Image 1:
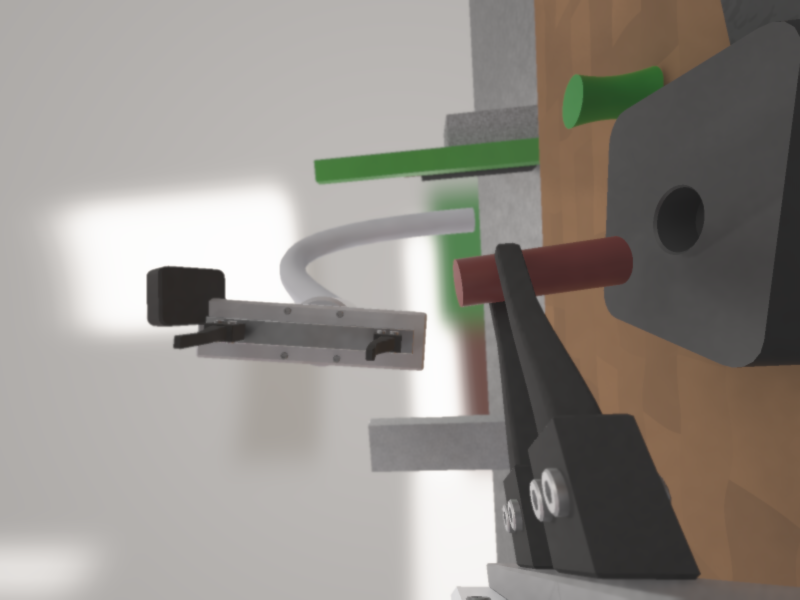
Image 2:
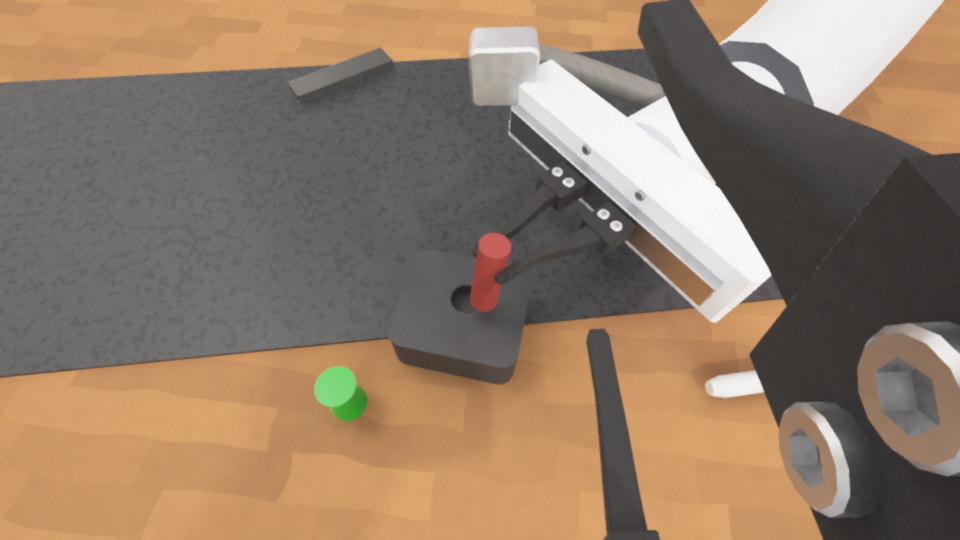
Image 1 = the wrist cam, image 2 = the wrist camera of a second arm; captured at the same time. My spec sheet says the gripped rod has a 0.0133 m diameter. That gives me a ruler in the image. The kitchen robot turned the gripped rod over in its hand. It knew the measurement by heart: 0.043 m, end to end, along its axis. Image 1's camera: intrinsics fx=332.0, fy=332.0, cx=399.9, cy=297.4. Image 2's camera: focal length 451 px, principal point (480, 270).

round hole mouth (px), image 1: (676, 220)
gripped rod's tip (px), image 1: (616, 260)
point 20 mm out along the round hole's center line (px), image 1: (592, 227)
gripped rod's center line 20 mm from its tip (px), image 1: (542, 271)
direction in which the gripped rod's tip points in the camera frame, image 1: [0.99, -0.14, -0.02]
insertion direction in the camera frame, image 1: [0.99, -0.06, -0.08]
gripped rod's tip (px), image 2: (483, 299)
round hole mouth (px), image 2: (466, 298)
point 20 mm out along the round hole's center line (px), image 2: (466, 278)
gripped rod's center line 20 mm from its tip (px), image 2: (488, 277)
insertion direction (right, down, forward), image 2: [-0.02, 0.52, 0.85]
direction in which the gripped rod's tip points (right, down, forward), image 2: [-0.10, 0.56, 0.82]
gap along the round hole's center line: 11.3 mm
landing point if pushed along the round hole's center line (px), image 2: (482, 309)
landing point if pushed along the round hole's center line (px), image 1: (660, 257)
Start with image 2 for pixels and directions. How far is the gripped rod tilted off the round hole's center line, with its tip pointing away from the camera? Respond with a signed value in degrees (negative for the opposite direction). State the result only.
-3
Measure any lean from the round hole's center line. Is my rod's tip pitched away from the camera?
No.
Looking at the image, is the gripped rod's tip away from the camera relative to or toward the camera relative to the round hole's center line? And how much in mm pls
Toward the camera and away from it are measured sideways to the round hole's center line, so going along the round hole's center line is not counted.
6.6 mm toward
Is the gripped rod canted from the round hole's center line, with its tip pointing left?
yes
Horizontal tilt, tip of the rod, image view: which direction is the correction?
Right
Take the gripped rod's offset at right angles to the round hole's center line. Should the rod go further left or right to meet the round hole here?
left
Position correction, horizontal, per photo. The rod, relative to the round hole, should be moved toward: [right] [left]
Left
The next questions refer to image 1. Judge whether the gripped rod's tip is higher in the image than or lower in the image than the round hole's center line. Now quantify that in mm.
9.2 mm lower
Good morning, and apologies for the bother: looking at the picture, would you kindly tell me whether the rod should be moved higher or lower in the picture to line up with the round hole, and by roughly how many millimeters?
Higher, by 9.2 mm
